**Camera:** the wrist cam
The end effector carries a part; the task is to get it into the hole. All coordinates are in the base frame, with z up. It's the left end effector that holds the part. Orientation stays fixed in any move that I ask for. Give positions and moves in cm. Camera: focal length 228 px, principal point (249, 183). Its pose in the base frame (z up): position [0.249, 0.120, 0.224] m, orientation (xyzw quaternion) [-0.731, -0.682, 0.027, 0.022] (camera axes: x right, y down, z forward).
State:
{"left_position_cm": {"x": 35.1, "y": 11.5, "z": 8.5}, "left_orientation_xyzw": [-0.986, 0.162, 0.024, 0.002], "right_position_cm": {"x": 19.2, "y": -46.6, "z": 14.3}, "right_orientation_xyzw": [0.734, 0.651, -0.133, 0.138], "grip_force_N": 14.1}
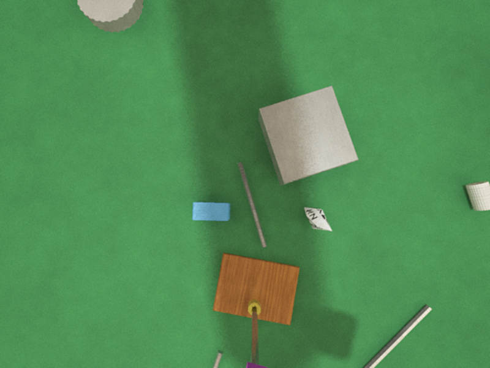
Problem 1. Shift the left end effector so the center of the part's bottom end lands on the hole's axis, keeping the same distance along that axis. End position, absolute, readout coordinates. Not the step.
{"x": 35.1, "y": 11.5, "z": 8.5}
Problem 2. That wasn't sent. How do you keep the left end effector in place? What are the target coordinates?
{"x": 35.1, "y": 11.5, "z": 8.5}
